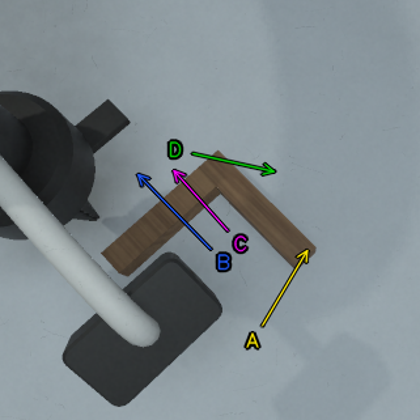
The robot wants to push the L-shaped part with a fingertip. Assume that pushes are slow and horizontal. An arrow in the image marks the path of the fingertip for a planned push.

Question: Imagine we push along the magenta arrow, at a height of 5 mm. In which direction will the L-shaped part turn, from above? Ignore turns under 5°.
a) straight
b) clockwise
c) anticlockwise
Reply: a
